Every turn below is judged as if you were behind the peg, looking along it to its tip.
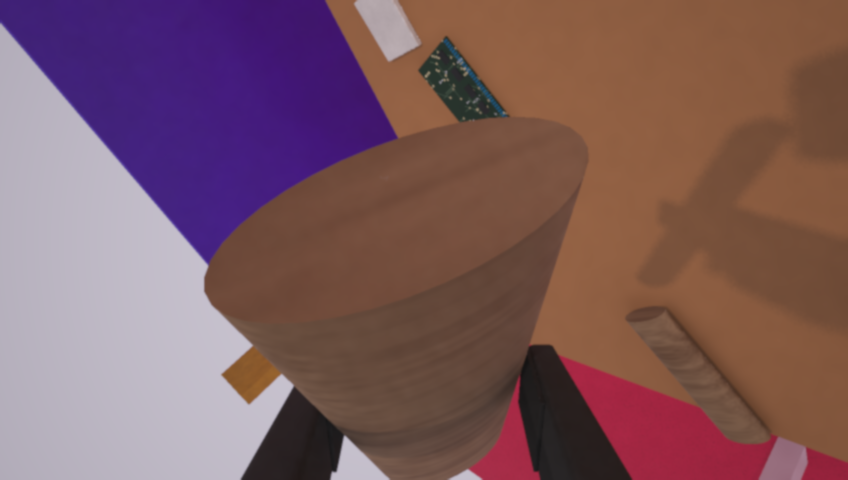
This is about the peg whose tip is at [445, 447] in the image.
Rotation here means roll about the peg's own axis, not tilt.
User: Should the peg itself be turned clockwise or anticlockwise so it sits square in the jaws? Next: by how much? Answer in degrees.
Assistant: 25° clockwise
